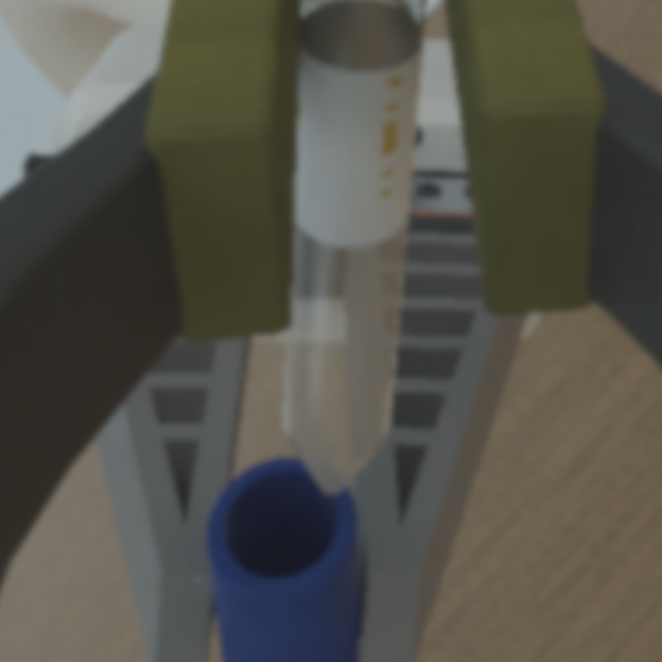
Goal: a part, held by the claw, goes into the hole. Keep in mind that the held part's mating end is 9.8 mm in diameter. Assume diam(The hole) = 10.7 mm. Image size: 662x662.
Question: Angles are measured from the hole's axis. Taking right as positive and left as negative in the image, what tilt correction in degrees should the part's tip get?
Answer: 5°

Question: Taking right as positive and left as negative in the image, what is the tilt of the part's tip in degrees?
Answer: -5°

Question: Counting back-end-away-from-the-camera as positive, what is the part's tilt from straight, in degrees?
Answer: 2 degrees

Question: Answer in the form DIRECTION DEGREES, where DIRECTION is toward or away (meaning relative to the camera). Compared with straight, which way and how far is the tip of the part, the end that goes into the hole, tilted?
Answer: toward 2

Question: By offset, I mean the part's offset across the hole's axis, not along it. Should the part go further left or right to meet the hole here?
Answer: left

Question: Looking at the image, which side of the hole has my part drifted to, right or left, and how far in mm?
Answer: Right, 5.1 mm

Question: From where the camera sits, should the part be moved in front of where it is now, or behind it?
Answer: in front

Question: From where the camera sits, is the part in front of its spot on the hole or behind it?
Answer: behind

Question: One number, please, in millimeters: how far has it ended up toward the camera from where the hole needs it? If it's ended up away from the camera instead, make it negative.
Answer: -1.8 mm
